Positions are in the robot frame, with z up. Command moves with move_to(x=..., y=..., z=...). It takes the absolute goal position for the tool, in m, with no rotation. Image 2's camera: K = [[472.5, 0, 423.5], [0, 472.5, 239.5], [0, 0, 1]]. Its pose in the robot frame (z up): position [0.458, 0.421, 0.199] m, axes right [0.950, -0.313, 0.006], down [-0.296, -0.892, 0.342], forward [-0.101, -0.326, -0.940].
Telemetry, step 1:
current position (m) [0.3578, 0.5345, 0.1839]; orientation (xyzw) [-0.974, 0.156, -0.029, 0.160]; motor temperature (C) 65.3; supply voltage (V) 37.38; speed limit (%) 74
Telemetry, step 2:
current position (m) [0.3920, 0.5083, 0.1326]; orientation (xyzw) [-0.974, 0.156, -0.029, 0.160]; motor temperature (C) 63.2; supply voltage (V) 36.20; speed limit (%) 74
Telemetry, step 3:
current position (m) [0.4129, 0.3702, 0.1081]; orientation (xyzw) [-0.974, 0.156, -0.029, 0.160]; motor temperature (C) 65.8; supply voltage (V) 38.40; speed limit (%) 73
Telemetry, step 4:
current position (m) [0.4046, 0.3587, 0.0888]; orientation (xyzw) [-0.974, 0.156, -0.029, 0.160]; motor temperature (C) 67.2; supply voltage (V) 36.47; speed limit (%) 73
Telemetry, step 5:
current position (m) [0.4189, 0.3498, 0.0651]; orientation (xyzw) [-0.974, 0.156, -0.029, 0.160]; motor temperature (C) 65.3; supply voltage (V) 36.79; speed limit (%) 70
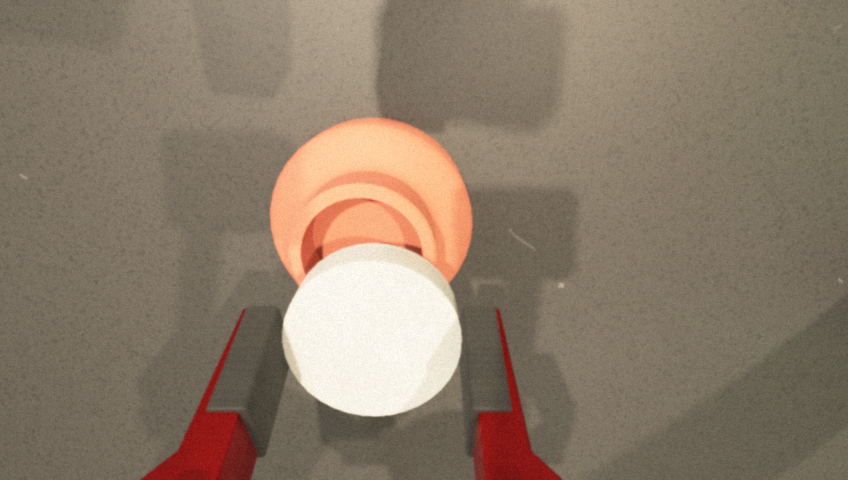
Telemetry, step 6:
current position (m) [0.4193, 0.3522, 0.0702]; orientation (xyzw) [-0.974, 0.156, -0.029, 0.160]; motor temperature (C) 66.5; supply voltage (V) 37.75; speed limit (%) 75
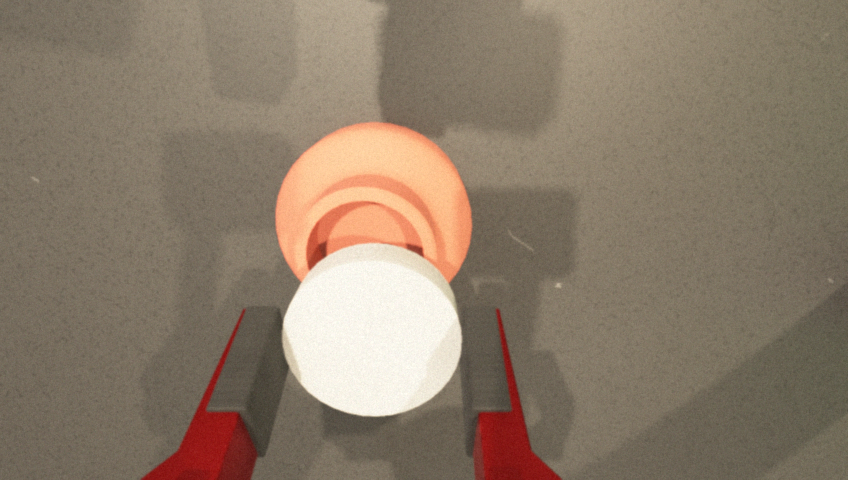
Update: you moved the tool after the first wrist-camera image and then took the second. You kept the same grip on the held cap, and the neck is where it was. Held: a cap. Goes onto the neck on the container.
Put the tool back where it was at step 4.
move_to(x=0.4046, y=0.3587, z=0.0888)
